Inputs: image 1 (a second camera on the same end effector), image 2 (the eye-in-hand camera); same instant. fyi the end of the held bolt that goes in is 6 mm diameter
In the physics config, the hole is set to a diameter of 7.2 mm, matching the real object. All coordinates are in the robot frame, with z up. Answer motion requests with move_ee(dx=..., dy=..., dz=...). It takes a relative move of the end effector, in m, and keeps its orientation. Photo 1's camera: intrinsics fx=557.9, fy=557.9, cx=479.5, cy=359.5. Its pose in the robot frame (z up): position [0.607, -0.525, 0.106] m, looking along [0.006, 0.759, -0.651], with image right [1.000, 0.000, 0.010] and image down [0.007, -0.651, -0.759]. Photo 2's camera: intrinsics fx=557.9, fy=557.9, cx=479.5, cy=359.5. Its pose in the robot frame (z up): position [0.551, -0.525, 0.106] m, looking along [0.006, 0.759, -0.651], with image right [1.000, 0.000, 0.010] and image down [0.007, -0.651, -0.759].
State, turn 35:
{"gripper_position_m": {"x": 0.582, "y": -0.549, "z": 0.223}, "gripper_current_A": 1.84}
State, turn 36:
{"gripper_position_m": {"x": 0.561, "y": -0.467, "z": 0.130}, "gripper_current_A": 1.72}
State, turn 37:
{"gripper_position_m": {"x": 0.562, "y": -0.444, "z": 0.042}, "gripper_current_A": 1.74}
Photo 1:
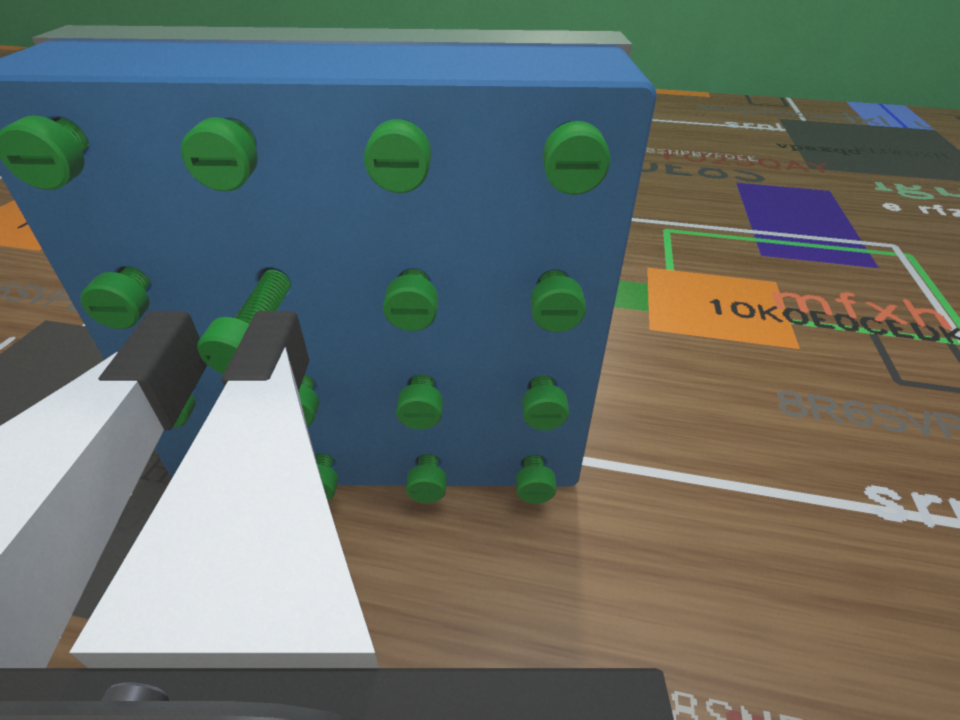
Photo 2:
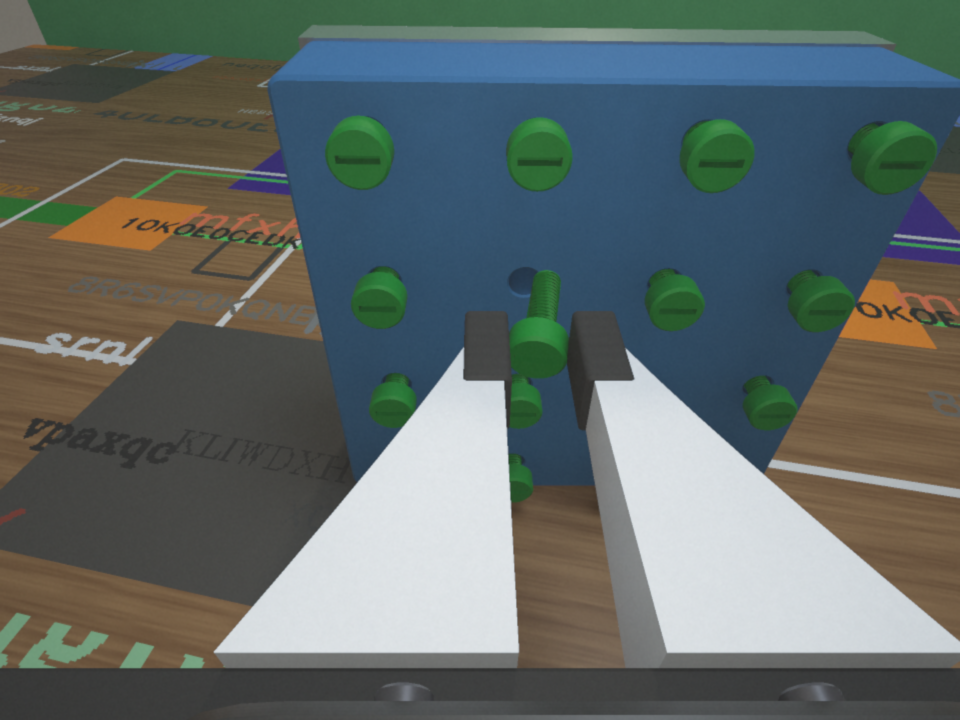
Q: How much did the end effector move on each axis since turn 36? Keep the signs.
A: {"x": 0.001, "y": 0.023, "z": -0.088}

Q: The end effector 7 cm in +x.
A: move_ee(dx=0.070, dy=0.000, dz=0.000)

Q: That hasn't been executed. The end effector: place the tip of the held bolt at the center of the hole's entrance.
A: move_ee(dx=-0.004, dy=0.007, dz=-0.005)
